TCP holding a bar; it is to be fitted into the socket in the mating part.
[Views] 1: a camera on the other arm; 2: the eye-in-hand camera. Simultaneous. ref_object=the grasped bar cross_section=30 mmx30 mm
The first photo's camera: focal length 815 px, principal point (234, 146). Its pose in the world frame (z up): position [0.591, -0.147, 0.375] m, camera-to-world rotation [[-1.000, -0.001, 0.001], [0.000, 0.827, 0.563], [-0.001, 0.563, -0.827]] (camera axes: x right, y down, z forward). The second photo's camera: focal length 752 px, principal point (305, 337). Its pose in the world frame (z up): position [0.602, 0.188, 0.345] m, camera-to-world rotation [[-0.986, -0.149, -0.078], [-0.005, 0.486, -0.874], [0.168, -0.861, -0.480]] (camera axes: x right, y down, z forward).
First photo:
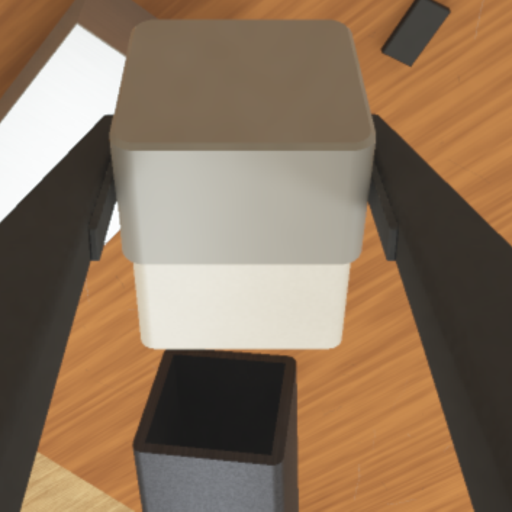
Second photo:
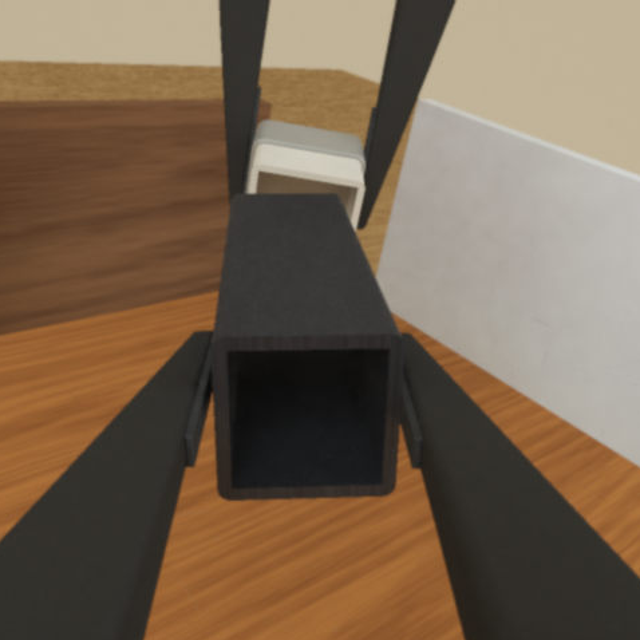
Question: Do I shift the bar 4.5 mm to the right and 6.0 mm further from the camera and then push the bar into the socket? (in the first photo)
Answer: No. Tilt the bar's tail end 2.6° to the left and 8.5° further from the camera, pivoting on its leading end. Turn it 9.1° clockwise, as seen from its tail end. Then make that move, and slide it straight in.
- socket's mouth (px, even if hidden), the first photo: (240, 274)
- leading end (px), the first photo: (218, 400)
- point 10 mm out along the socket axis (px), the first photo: (240, 310)
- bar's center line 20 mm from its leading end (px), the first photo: (223, 467)
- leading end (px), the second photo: (286, 246)
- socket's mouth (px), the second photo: (300, 225)
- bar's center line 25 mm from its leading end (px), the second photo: (289, 275)
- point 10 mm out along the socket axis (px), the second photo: (299, 238)
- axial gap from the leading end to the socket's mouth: 30.8 mm
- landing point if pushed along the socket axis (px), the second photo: (289, 205)
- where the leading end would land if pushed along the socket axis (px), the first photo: (216, 298)
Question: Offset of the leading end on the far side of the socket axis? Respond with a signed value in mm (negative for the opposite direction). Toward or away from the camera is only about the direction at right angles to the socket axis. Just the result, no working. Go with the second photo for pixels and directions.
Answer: -6.5
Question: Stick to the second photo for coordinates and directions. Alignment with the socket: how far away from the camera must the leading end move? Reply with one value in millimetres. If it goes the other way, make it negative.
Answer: +6.5
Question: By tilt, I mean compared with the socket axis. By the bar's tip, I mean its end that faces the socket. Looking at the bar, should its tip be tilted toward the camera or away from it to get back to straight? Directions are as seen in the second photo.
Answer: toward
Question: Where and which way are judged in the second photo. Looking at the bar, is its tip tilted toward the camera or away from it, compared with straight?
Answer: away
